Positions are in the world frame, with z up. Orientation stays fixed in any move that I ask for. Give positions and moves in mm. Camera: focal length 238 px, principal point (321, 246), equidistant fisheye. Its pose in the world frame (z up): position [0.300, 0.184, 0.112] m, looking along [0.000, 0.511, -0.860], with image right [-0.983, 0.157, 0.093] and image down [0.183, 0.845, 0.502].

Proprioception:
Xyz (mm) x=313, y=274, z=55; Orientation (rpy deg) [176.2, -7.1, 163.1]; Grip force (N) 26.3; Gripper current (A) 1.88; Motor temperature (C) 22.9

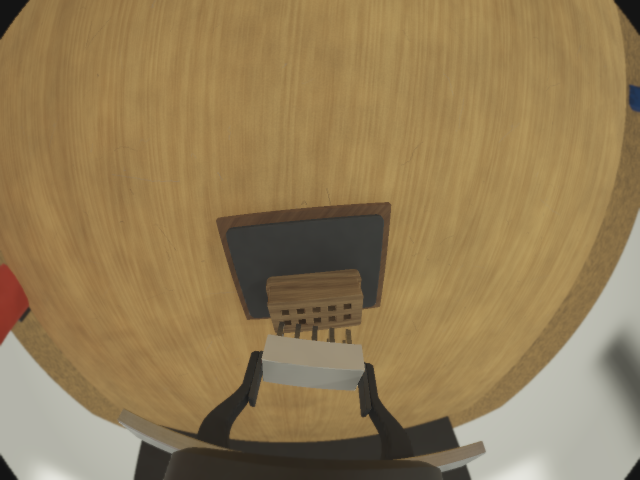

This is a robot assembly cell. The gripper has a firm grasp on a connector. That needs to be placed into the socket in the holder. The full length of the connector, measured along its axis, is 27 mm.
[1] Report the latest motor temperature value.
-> 22.9 C
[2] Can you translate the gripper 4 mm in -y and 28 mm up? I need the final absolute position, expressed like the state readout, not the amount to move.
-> x=313, y=270, z=83
